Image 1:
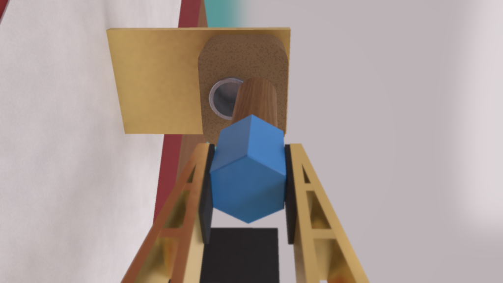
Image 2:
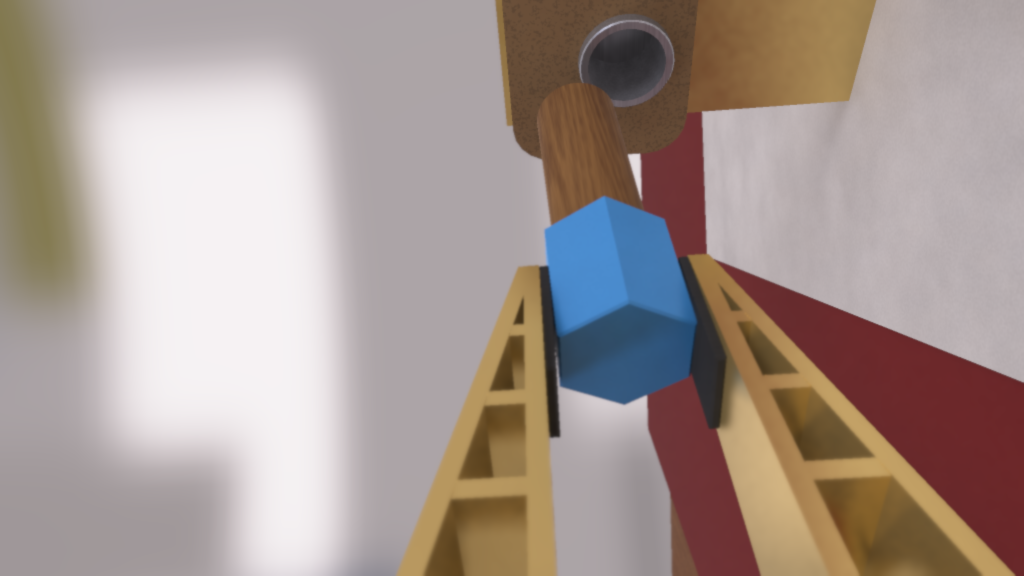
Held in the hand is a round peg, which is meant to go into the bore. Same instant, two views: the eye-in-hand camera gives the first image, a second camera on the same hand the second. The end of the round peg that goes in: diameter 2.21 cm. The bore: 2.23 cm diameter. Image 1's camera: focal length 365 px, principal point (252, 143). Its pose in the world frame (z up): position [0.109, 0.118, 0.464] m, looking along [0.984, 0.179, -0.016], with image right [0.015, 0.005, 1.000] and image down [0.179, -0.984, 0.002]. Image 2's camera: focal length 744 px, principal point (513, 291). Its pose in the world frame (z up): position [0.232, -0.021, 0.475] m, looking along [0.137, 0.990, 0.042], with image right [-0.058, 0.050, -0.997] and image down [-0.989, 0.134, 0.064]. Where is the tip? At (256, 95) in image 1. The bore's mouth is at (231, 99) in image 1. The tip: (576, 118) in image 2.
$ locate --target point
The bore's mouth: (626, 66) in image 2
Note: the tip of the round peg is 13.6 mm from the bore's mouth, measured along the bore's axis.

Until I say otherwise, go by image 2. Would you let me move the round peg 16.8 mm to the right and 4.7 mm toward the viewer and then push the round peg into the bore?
No. Swing the round peg's rear end 2° to the left, pivoting on its tip. Then make that move, and guide it straight in.
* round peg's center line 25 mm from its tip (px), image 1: (255, 114)
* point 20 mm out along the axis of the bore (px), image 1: (228, 112)
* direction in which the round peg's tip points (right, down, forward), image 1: [0.05, -0.48, 0.87]
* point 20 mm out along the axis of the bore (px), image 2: (636, 102)
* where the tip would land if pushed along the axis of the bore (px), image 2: (572, 94)
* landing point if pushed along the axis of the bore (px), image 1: (256, 87)
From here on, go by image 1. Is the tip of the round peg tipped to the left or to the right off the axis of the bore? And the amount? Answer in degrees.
2° right
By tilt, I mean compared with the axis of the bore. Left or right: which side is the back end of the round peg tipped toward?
Left
